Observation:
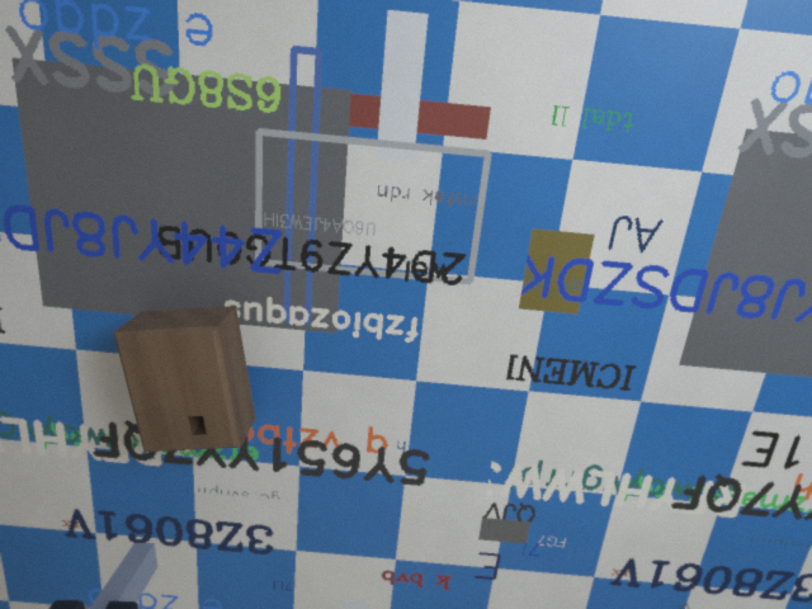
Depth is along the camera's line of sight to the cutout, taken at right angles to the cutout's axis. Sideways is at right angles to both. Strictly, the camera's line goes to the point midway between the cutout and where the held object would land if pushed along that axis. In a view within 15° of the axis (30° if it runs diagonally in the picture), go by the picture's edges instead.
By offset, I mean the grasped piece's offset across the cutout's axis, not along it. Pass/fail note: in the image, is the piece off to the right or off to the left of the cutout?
Off to the right
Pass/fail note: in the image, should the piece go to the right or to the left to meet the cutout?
To the left
